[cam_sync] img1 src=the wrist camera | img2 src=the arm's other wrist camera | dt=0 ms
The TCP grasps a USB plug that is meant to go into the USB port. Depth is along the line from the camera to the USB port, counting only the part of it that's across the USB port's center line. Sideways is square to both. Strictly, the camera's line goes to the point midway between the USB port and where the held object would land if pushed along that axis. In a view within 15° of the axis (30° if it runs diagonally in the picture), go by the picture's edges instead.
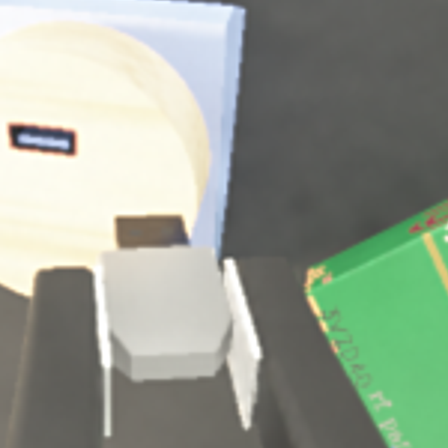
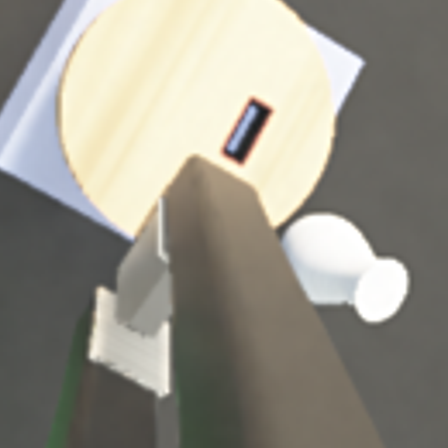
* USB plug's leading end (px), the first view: [147, 224]
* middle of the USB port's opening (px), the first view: [42, 139]
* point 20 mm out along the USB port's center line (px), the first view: [4, 193]
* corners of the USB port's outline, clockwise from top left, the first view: [8, 122], [75, 130], [76, 156], [10, 147]
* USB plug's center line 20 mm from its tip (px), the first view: [161, 294]
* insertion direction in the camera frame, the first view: [0.30, -0.46, 0.84]
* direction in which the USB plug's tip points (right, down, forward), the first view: [-0.02, -0.48, 0.88]
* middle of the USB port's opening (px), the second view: [247, 131]
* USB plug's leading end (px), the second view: [161, 212]
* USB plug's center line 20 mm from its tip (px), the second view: [161, 258]
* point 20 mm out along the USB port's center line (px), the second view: [275, 135]
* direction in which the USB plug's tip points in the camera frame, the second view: [0.10, -0.33, 0.94]
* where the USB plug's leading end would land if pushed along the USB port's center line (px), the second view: [153, 207]
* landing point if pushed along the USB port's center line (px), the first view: [159, 196]
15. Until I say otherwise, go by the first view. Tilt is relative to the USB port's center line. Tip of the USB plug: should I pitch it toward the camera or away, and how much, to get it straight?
Toward, 8°
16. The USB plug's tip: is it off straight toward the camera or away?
Away, by 8°.
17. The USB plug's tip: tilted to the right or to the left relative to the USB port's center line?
left
